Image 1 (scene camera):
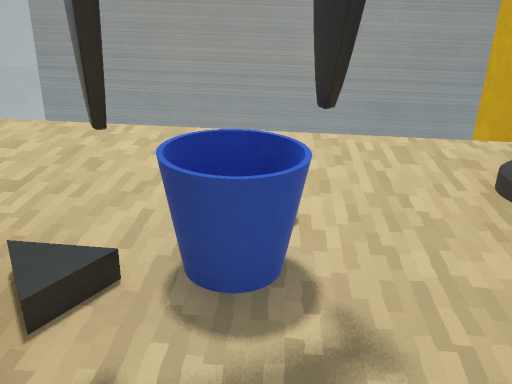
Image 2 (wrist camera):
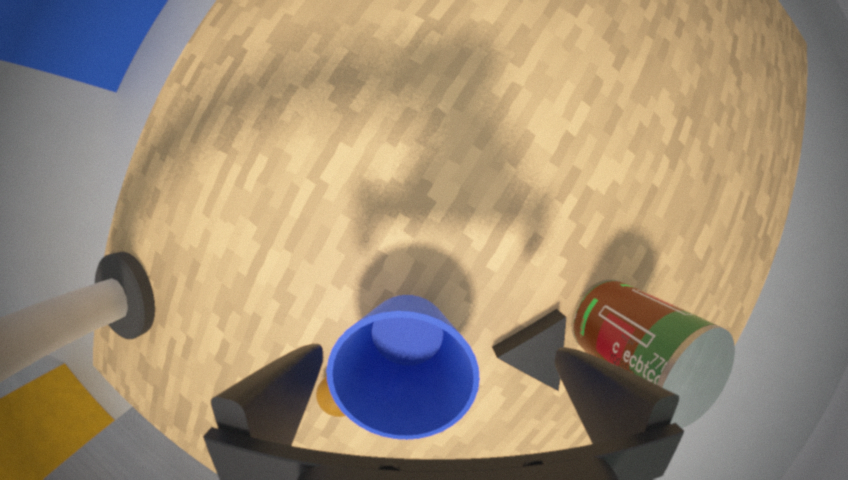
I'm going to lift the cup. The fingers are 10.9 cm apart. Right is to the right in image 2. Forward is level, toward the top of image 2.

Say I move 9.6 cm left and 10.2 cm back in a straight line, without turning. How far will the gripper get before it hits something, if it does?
All the way
